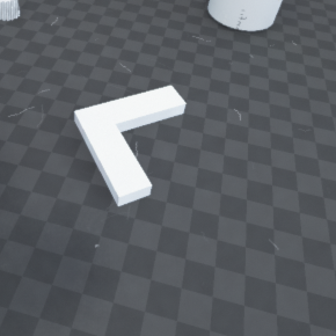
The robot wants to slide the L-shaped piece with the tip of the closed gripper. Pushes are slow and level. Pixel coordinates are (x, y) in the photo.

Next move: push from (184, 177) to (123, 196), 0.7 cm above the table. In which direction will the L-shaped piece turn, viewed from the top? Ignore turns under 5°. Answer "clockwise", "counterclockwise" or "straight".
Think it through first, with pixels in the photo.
In the photo, it goes mostly left.
The center of mass is at (125, 131).
The push's line passes below the center of mass.
Pushing left, below the center of mass, turns it clockwise.
Answer: clockwise
